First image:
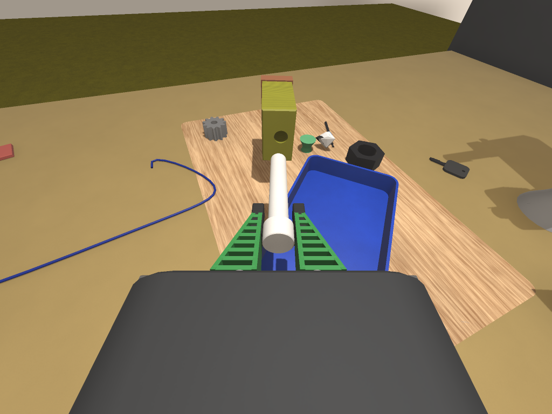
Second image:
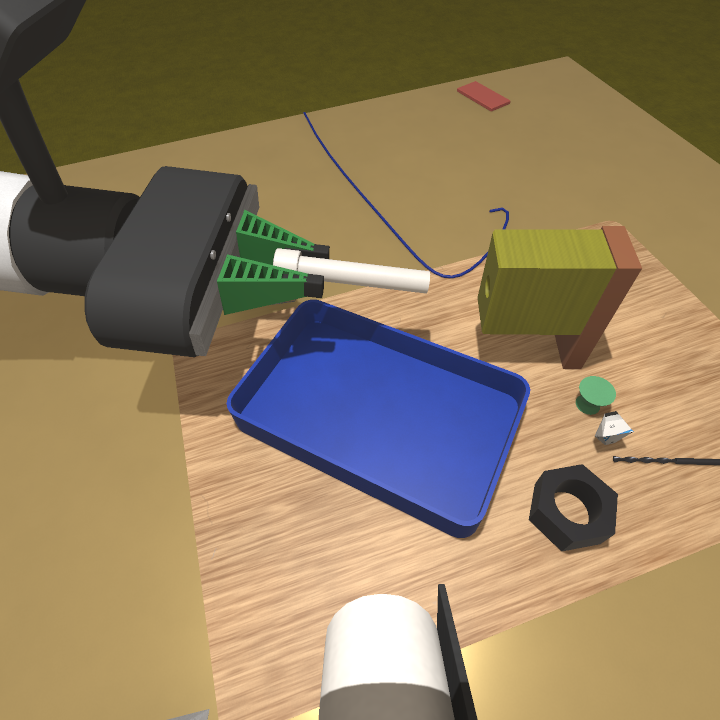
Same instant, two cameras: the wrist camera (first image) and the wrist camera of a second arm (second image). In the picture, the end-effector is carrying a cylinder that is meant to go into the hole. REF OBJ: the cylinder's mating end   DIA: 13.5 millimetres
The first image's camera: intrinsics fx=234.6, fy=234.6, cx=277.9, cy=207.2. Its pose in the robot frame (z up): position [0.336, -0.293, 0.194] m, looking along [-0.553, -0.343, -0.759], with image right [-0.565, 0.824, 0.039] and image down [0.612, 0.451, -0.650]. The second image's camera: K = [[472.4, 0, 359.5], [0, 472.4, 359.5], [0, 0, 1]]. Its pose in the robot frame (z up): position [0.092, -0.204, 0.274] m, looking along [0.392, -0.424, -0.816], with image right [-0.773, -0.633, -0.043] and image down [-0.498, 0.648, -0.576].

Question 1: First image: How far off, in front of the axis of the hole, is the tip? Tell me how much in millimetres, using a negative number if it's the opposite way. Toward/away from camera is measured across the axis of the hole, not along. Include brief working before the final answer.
The first image: tip at x=278, y=160, hole at x=280, y=137
The second image: tip at x=428, y=282, hole at x=487, y=286
Let g be the gap along the axis, d the offset away from the first image's camera, and s the offset to the right in the first image
s ≈ -3.8 mm
In the first image it looks 19.2 mm out along the axis: 0.54 g + 0.84 d + 0.01 s = 19.2
In the second image it looks 35.1 mm out along the axis: 0.98 g + 0.13 d - 0.15 s = 35.1
Solving: g = 35.2 mm, d = 0.3 mm
Answer: -0.3
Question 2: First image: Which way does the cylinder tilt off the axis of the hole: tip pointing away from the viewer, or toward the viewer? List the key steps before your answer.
Tip at x=278, y=160
50 mm back along its center line: x=278, y=196
If it were straight, that would be at x=280, y=202
The difference has a component of 5.6 px toward the viewer
At about 0.92 px/mm, that's 5.6 / 0.92 = 6.1 mm
Its tail end leans asin(6.1 / 50) = 7° that way, so its tip points away from the viewer
Answer: away
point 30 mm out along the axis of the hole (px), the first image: x=282, y=156
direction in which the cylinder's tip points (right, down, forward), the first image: [0.00, -0.68, 0.74]
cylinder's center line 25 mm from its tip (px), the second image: x=387, y=277
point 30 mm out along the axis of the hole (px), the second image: x=437, y=286
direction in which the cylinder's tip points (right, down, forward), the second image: [0.99, 0.12, 0.01]
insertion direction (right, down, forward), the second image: [1.00, 0.01, -0.06]
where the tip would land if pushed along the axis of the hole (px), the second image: x=486, y=282
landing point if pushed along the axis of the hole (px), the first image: x=277, y=137
